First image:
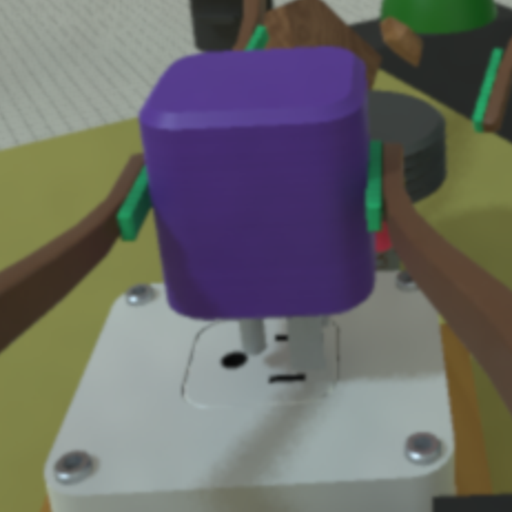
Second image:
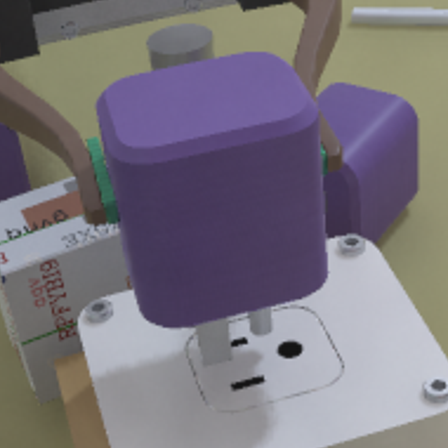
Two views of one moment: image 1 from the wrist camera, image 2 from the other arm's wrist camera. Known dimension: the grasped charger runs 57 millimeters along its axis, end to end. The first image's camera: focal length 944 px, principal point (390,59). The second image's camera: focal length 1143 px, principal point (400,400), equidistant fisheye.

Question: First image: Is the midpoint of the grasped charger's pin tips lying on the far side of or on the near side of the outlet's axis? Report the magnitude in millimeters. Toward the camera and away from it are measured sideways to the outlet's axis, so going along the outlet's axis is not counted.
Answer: Near side, 4 mm

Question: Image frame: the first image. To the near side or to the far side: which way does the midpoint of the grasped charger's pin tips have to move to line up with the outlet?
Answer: Far side

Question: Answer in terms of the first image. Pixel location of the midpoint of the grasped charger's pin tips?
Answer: (285,348)

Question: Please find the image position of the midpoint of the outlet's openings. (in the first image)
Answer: (263,358)

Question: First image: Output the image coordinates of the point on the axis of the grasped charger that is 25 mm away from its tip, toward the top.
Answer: (273,236)

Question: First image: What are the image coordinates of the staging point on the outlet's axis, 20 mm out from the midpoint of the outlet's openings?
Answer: (254,271)

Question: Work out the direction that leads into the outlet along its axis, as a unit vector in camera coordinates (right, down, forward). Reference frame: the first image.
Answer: [0.04, 0.94, 0.34]

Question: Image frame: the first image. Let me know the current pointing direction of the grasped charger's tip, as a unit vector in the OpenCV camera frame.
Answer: [0.05, 0.93, 0.36]

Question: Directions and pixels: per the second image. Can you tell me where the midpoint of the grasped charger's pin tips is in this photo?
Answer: (234,336)

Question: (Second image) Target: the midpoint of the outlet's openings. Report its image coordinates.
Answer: (263,356)

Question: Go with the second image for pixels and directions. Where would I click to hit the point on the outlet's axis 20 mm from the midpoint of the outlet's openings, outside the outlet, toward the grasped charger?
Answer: (253,282)

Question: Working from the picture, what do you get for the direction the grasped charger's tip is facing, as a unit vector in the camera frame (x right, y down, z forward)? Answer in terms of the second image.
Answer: [0.01, 0.72, 0.70]

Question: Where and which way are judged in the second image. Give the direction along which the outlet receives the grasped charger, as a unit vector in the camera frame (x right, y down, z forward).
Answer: [0.01, 0.71, 0.71]

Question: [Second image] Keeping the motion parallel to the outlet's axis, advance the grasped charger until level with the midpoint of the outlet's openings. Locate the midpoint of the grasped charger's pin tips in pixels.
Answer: (236,353)

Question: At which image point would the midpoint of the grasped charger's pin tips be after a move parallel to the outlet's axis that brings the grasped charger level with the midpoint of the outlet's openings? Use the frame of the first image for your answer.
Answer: (286,367)

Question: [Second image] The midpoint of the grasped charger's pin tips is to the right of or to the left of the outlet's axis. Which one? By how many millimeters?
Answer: Left, 5 mm

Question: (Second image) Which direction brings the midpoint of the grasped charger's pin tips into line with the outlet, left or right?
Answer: Right

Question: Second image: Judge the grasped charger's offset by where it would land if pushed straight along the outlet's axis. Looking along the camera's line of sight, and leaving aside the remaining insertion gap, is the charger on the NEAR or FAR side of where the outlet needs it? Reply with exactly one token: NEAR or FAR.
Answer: FAR

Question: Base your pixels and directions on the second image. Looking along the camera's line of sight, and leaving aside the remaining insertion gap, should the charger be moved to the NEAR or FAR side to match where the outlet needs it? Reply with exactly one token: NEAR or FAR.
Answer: NEAR
